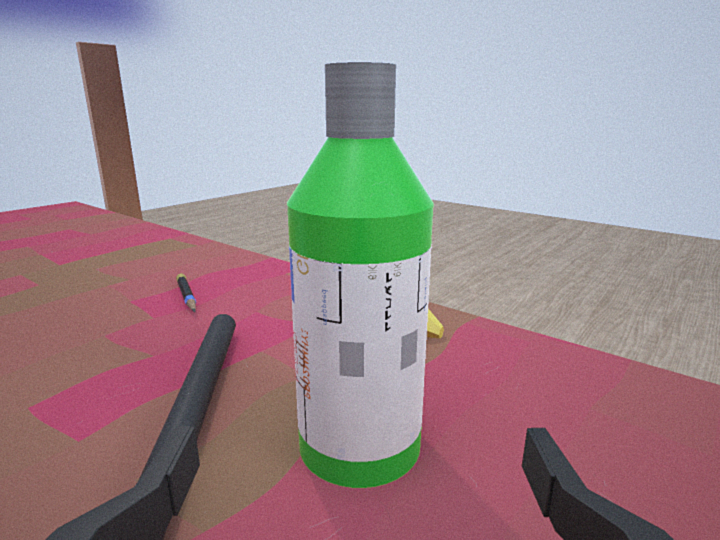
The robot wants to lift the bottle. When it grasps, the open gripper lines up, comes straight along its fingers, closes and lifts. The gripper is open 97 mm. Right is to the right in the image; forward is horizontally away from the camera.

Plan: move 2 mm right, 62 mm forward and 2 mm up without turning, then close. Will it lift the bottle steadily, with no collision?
No.

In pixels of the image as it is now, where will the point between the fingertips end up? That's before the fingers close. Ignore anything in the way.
(365, 340)

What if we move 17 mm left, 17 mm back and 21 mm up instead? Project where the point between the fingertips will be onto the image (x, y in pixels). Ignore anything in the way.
(291, 422)

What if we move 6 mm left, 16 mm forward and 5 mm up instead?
(343, 399)
